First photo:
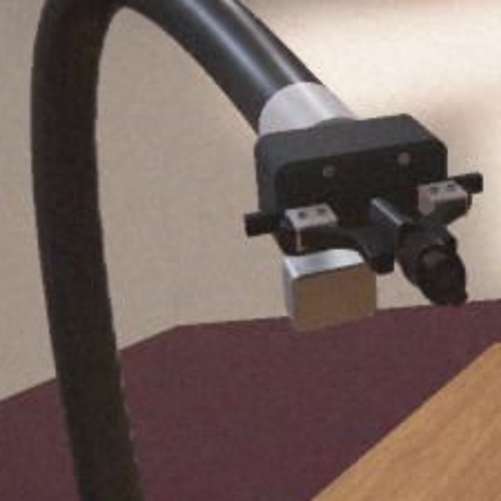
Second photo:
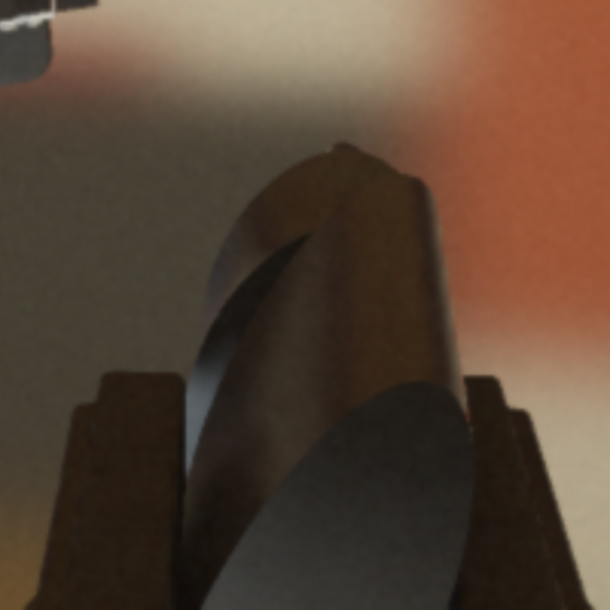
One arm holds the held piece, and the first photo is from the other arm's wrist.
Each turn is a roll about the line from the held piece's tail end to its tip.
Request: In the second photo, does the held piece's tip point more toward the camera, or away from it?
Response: Away

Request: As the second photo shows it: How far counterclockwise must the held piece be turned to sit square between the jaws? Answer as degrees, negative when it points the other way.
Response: 27

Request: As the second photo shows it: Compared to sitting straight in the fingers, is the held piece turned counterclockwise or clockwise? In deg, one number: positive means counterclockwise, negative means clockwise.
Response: -27

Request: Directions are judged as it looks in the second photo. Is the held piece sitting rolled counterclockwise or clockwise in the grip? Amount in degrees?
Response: 27° clockwise

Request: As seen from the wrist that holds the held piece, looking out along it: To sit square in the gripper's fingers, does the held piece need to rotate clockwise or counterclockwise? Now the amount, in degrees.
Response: 27° counterclockwise
